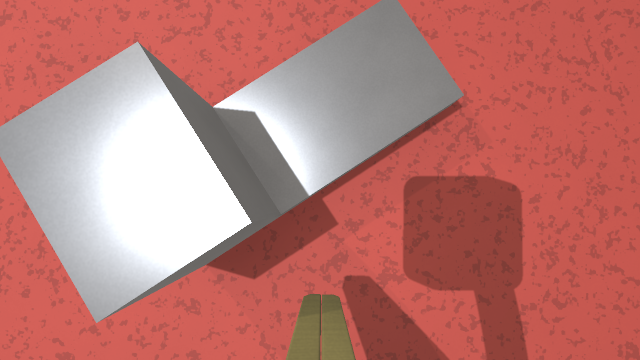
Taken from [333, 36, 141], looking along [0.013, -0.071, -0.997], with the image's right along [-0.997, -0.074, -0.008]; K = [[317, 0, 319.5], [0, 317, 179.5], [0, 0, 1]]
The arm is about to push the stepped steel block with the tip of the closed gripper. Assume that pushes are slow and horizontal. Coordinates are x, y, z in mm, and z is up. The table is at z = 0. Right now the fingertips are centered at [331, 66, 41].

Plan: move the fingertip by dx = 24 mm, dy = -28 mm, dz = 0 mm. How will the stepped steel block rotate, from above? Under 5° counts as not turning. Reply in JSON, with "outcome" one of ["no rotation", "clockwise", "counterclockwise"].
{"outcome": "no rotation"}

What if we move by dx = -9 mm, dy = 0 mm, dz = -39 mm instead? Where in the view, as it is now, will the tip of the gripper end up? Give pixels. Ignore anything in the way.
[342, 274]

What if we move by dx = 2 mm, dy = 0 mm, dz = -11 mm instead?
[315, 290]

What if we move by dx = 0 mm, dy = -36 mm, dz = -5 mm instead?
[329, 186]

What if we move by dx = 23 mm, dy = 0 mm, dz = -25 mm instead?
[262, 276]

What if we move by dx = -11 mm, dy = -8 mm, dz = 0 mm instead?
[358, 277]

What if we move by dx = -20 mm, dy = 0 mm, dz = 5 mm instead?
[390, 311]
